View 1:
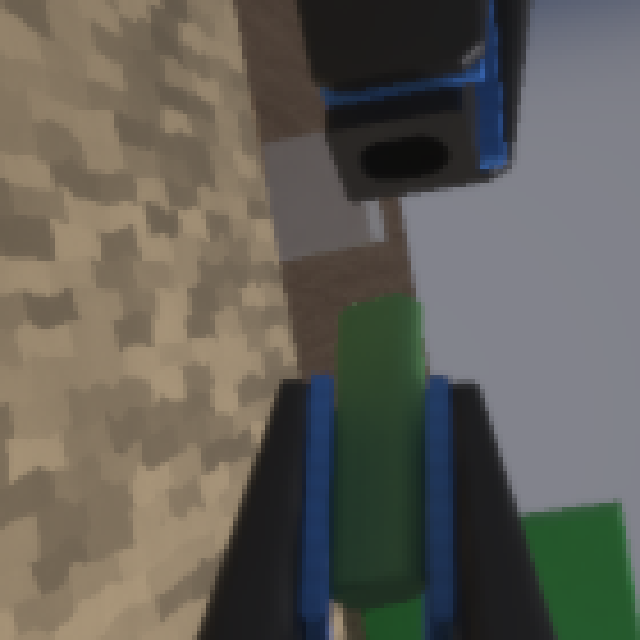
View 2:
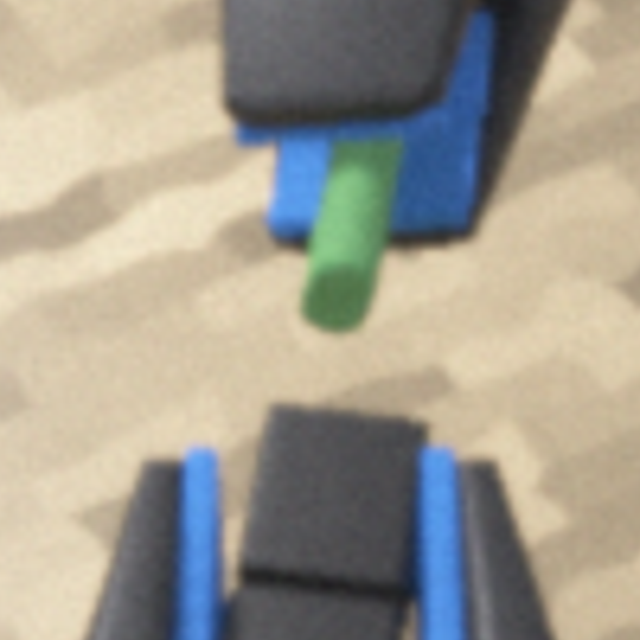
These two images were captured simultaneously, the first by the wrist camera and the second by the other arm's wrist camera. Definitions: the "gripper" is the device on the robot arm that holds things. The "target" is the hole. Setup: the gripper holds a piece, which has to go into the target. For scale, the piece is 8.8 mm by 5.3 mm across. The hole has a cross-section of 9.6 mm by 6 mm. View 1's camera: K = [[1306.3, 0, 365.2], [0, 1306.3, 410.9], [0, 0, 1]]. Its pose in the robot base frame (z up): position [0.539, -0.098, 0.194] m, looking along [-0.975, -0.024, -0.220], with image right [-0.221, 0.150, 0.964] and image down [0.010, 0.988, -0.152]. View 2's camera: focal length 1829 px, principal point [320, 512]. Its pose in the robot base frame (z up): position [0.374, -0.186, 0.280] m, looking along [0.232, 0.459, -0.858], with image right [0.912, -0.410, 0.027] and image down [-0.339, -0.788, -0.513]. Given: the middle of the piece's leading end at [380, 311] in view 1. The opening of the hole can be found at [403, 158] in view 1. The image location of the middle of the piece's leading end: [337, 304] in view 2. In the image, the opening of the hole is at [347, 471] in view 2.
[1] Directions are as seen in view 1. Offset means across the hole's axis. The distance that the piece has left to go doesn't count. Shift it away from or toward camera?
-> Toward

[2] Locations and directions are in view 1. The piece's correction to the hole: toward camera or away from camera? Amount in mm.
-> Toward camera, 4 mm.

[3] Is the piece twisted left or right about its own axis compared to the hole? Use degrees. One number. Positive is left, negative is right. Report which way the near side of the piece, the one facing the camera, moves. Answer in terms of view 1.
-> 13.0

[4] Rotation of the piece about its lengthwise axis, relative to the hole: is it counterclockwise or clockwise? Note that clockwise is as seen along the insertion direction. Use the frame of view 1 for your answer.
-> counterclockwise

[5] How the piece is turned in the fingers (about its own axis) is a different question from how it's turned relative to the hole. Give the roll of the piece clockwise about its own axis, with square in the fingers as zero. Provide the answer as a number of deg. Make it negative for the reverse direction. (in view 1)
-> -26.5

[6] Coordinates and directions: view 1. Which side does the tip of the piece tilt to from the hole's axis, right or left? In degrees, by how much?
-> 0.0°
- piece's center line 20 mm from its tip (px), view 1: [378, 487]
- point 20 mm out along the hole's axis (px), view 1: [403, 312]
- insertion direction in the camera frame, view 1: [0.02, -0.84, 0.54]
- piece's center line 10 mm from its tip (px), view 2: [355, 205]
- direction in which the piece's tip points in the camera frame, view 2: [-0.15, 0.83, -0.53]
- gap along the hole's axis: 17 mm
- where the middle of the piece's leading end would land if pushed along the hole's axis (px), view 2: [302, 489]
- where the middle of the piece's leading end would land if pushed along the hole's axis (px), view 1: [381, 183]

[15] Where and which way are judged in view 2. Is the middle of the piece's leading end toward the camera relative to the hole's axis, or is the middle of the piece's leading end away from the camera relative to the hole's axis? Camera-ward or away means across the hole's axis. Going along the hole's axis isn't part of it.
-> away

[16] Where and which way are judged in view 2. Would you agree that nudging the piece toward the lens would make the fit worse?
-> No
